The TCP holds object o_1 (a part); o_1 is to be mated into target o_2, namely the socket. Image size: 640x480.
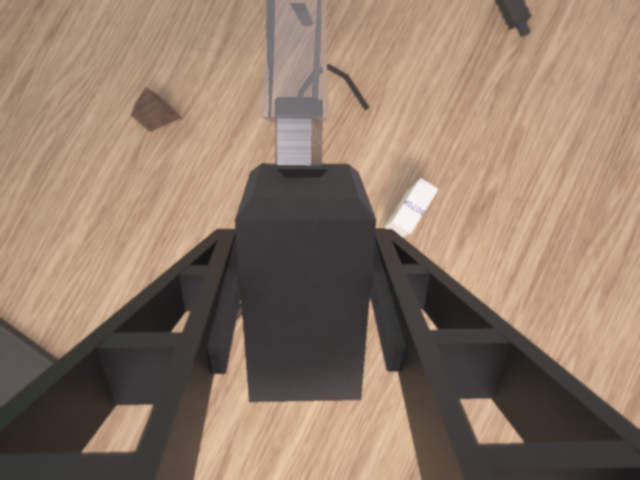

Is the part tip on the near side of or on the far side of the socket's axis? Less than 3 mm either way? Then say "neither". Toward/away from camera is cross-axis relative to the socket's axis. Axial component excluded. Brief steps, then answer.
Leading end at (296, 165), socket at (302, 173)
Gap along the axis ≈ 2.1 mm
Pushed straight in, it lands at (296, 177)
Its miss has a component of 4.7 px to the near side
Scale that way ≈ 2.05 px/mm
Offset = 4.7 / 2.05 = 2.3 mm
Answer: neither

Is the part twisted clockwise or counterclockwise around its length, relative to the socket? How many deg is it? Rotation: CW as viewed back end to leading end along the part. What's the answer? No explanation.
Clockwise, 10°

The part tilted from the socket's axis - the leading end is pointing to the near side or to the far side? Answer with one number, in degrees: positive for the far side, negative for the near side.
-17

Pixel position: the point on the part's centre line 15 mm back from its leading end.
(296, 62)

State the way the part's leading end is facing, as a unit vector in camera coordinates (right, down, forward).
[-0.01, 0.99, 0.17]
